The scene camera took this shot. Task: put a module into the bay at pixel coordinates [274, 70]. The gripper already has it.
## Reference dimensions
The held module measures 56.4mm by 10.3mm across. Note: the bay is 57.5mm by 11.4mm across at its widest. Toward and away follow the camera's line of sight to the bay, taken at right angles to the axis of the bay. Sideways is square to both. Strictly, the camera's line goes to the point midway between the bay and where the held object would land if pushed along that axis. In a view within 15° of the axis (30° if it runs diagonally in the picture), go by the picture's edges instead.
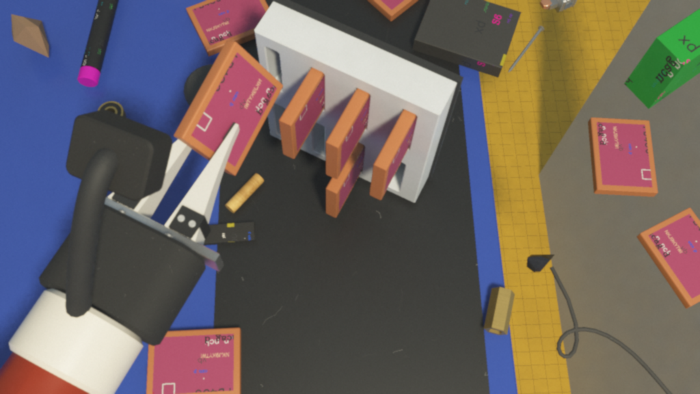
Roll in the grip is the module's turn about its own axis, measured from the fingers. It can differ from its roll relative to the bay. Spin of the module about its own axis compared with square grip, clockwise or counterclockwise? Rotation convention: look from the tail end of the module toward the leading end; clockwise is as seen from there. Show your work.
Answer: Across its leading end, its midline runs from [231, 40] to [279, 84]
Square in the fingers, that would run from [248, 46] to [262, 79]
So it's rolled about 31° counterclockwise
So: Counterclockwise
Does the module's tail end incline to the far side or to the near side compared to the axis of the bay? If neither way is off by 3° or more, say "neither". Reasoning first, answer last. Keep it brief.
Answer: If it were straight, the module would be seen about 65° from end-on
It's seen about 74° from end-on
Its tail end leans 74 - 65 = 9° to the far side, so its leading end points to the near side
So: Far side
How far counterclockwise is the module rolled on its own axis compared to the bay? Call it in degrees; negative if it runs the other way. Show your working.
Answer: Across its leading end, its midline runs from [231, 40] to [279, 84]
Matched to the bay, that would run from [249, 46] to [262, 78]
So it's rolled about 31° counterclockwise
So: 31
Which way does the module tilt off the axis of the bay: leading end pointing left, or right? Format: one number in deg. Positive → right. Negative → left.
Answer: -4
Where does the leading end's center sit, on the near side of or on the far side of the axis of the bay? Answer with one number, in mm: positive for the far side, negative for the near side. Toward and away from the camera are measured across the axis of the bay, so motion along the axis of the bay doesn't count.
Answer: -50.0
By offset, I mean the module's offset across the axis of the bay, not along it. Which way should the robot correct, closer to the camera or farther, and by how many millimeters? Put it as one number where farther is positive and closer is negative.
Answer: +50.0 mm
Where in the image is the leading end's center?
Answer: [256, 63]
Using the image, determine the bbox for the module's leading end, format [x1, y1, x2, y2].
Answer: [226, 40, 283, 85]
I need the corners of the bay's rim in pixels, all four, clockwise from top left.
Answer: [264, 46], [278, 52], [282, 92], [270, 86]
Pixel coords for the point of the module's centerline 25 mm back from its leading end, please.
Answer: [239, 94]
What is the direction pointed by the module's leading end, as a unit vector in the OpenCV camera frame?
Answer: [0.44, -0.88, 0.19]
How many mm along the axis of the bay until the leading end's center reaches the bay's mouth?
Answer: 27.5 mm
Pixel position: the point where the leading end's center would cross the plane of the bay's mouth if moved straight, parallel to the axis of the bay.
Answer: [275, 34]
